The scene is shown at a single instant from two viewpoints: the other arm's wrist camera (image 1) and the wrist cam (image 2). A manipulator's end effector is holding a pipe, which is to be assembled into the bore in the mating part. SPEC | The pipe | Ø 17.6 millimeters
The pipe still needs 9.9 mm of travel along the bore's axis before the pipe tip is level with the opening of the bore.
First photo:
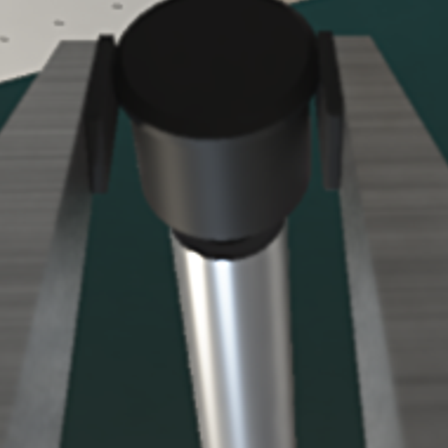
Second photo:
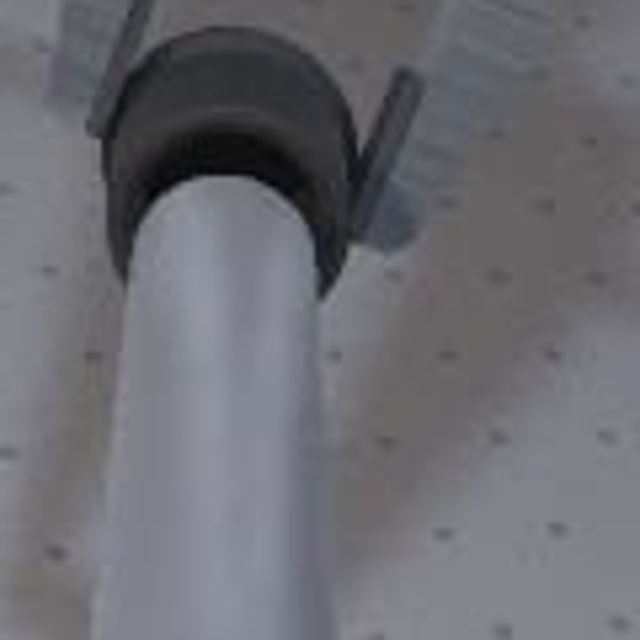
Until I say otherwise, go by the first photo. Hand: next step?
It's lined up and straight, so push it straight in.

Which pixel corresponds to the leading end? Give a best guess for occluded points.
(227, 211)

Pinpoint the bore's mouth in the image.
(226, 169)

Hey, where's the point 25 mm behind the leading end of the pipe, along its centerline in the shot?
(236, 304)

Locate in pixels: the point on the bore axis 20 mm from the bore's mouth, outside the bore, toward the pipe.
(233, 251)

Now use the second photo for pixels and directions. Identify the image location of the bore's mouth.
(228, 227)

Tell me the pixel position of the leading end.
(224, 263)

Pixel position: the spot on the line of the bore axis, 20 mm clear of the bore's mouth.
(227, 302)

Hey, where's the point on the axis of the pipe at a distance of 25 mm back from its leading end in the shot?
(221, 365)

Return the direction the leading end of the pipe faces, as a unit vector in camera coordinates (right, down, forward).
[-0.06, -0.50, 0.86]

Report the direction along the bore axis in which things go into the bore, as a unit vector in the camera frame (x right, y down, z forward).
[-0.06, -0.50, 0.86]

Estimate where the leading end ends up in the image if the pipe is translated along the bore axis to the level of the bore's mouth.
(225, 227)

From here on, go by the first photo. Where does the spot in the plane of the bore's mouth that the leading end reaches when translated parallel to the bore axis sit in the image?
(223, 168)
